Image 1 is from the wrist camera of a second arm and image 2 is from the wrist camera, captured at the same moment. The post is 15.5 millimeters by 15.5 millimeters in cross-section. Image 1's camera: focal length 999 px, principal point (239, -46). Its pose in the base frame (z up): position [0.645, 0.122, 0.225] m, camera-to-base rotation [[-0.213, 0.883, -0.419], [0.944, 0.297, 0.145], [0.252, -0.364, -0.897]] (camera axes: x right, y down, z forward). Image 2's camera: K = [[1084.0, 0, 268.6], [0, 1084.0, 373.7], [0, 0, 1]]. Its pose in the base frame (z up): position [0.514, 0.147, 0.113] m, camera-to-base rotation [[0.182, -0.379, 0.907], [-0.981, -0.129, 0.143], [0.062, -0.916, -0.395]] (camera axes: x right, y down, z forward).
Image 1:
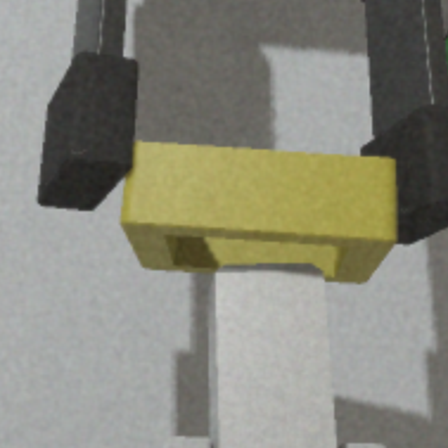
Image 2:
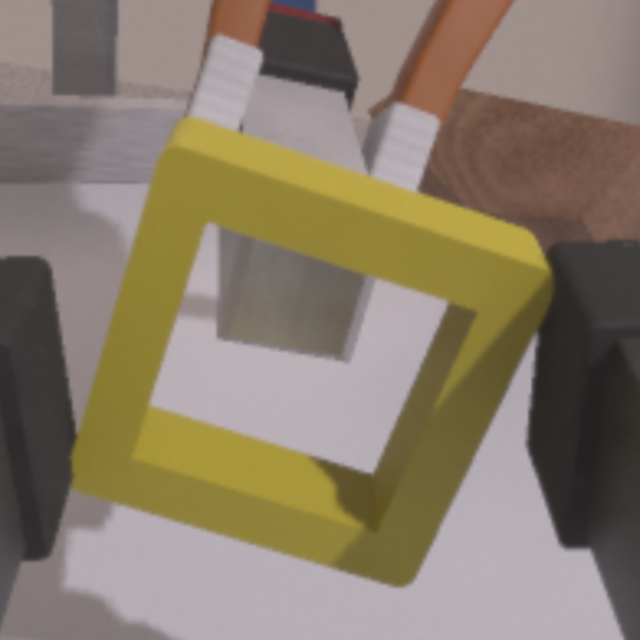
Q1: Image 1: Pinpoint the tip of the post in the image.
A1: (262, 273)

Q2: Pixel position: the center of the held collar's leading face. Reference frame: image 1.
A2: (255, 257)

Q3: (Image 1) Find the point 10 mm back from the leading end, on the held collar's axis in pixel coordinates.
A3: (259, 192)

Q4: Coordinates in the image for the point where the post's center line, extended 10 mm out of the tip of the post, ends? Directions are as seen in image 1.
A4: (259, 207)

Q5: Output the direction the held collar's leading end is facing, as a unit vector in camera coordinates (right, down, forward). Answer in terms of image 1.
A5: [-0.07, 0.89, -0.45]

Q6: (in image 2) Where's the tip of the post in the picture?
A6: (300, 297)

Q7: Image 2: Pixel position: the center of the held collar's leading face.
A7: (300, 338)

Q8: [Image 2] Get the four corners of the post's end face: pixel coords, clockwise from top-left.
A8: (256, 234), (371, 256), (342, 356), (232, 336)

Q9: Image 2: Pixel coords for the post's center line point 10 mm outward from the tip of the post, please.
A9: (306, 343)

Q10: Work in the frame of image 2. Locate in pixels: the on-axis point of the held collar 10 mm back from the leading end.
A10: (298, 380)

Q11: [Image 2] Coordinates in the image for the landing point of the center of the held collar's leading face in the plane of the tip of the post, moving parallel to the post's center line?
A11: (298, 324)

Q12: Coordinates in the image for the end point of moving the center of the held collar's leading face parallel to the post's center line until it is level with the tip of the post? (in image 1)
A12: (256, 278)

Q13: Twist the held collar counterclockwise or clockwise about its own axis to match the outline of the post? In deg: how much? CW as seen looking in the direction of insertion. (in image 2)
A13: counterclockwise, 6 deg

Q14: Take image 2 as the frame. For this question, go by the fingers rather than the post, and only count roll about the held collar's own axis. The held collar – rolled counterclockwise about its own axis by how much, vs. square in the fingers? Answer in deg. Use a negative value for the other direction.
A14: -20

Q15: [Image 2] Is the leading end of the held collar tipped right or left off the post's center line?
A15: right

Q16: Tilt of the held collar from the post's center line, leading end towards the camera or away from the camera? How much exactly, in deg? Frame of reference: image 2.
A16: away, 6 deg

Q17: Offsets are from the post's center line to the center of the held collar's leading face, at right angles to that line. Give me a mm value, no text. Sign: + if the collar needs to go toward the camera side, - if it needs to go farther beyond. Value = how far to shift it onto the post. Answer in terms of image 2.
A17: 3.3

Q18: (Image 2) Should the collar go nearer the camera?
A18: Yes

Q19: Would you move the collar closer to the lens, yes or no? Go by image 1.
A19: Yes

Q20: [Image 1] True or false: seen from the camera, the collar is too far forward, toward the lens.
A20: False
